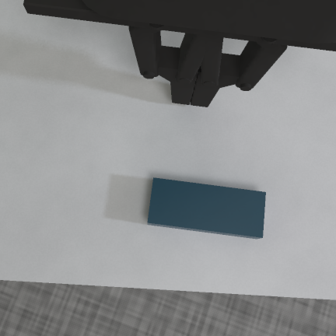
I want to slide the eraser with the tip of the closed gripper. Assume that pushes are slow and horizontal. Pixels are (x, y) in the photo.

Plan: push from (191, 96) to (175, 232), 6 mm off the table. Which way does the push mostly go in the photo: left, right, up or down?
down

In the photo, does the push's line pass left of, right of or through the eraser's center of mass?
Left of it

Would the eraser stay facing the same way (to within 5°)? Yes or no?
No
